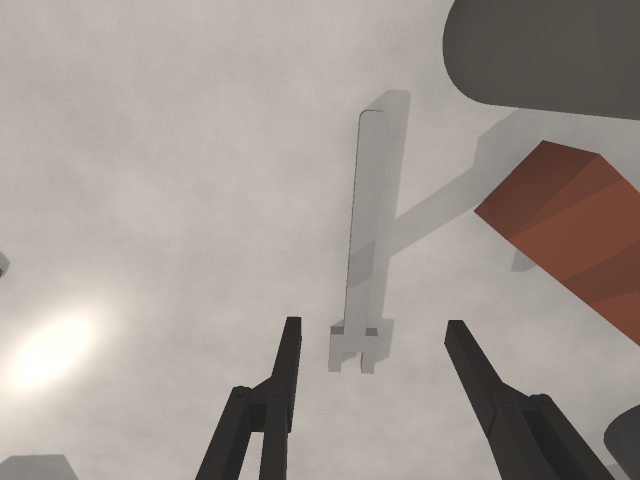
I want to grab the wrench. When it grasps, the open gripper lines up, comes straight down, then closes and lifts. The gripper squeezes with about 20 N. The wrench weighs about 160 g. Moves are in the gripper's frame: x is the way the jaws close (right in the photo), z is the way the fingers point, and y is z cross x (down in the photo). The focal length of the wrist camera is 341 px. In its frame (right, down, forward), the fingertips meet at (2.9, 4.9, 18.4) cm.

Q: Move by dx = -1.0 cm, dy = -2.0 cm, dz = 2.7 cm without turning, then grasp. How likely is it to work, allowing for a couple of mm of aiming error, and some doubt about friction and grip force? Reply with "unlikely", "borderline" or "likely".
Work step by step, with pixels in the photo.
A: Open fingertips: (287, 272) and (419, 275)
Their height above the table: 0.3 cm
Way in: clear.
The fingers overlap it by 0.5 cm from their tips.
Width at the pads: 1.3 cm
Once gripped, the pads press on it head-on.
Weight: about 160 g
Center of mass: (359, 272), 0.2 cm horizontally from the middle of where it's gripped
The pads can hold that.
Answer: likely

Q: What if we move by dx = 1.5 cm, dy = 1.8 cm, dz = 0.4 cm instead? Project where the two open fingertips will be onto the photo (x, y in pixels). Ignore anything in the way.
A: (327, 349) and (464, 353)

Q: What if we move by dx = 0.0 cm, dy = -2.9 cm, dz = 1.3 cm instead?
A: (301, 271) and (446, 273)
